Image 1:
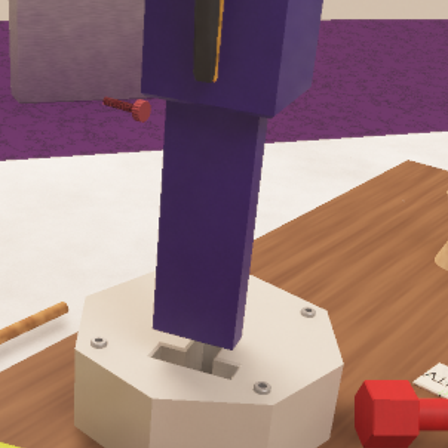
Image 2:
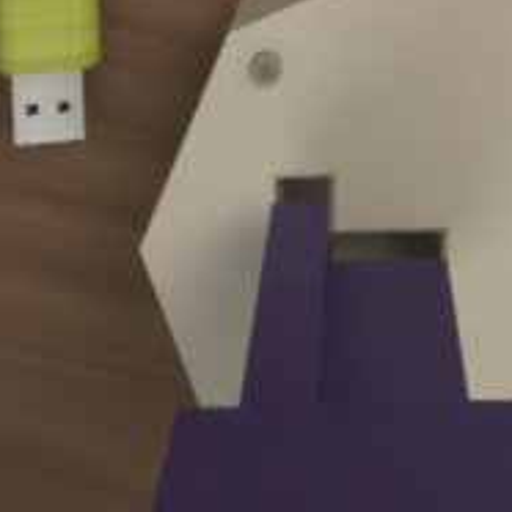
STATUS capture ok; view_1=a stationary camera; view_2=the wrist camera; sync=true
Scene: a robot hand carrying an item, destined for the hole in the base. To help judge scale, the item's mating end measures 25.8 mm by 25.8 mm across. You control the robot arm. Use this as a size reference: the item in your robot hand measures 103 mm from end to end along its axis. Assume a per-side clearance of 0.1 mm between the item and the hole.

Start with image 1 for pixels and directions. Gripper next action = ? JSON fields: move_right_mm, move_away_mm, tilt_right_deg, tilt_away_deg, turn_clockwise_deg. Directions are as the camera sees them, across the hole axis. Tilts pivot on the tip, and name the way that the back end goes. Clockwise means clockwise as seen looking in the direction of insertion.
{"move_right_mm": 0.0, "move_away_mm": 0.0, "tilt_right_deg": 0, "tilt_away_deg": 0, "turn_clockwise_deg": 0}
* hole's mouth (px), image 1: (204, 347)
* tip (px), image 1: (207, 322)
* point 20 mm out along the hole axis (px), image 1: (210, 291)
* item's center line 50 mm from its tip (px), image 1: (221, 168)
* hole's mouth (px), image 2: (359, 266)
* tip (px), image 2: (359, 290)
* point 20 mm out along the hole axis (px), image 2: (359, 323)
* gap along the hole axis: 9.0 mm
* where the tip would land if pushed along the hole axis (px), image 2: (359, 266)
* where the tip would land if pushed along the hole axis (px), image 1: (204, 347)
